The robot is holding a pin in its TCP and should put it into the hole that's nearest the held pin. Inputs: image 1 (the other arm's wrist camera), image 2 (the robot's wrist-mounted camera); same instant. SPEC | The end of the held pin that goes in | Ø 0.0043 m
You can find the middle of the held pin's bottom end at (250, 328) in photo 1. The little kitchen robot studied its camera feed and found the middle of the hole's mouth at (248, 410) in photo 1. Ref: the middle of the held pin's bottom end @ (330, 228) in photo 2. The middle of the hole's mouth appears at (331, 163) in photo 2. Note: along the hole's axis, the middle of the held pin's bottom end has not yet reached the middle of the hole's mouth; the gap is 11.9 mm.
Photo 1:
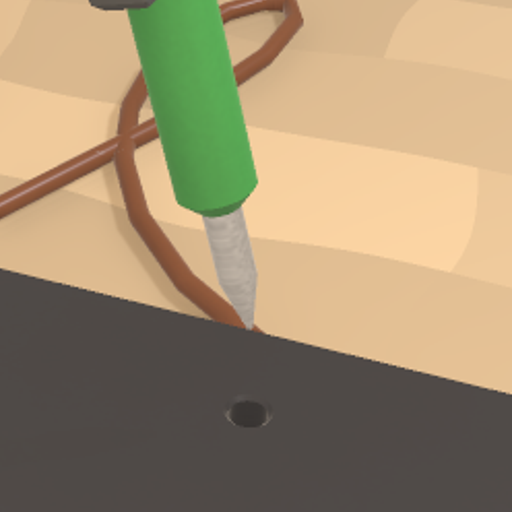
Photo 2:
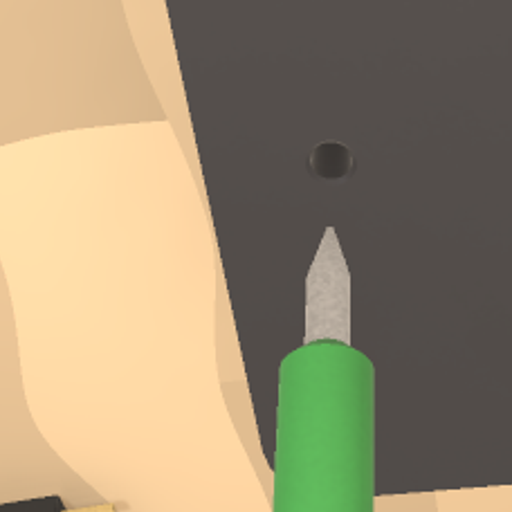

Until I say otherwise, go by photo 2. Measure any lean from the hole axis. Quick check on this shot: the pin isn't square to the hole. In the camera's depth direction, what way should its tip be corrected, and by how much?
Away from the camera, 17°

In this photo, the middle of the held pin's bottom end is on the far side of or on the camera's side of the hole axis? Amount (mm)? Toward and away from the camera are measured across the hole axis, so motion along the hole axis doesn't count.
far side, 0.6 mm

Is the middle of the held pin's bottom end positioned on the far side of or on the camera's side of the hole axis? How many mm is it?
far side, 0.6 mm

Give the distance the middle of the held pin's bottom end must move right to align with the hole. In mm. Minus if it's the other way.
-0.1
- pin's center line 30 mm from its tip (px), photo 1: (188, 74)
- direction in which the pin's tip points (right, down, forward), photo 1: [0.23, 0.80, 0.55]
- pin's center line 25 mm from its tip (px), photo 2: (325, 443)
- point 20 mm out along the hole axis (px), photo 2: (327, 269)
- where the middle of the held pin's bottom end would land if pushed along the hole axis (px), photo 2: (332, 167)
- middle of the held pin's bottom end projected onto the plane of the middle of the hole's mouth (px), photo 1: (243, 409)
